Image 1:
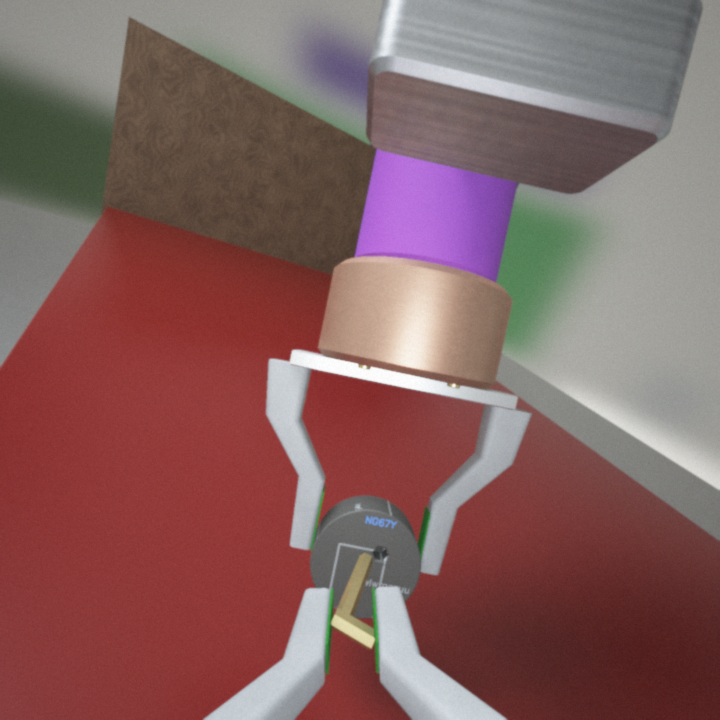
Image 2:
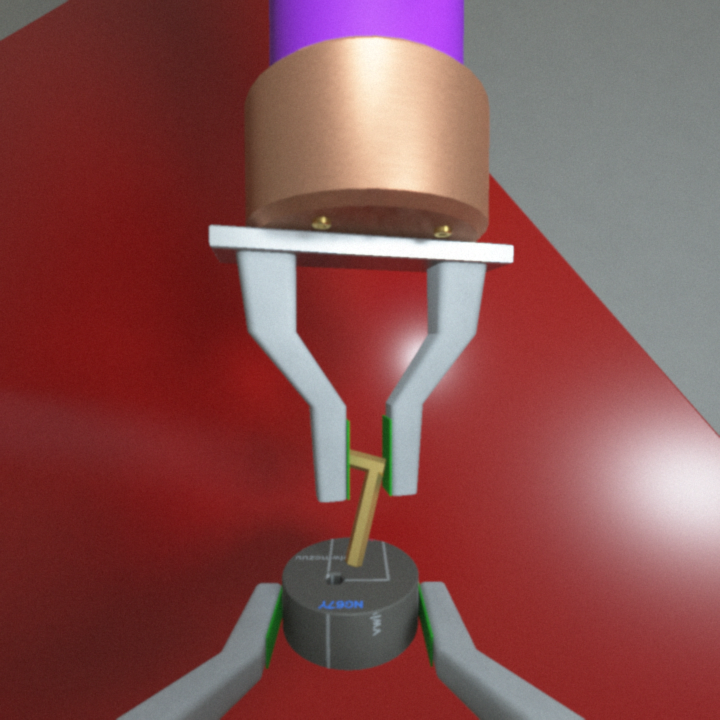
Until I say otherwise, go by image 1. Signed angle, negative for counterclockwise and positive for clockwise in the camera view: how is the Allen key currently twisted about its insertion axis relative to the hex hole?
11°

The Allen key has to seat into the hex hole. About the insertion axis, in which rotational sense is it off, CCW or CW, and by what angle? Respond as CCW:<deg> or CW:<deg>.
CW:11

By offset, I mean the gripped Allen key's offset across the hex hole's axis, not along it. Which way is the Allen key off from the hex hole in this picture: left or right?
left

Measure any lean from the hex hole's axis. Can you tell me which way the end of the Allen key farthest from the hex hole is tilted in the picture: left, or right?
Left

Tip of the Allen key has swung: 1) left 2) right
2

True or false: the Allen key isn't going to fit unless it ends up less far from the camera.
False

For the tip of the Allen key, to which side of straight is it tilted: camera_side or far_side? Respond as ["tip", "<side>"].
["tip", "camera_side"]
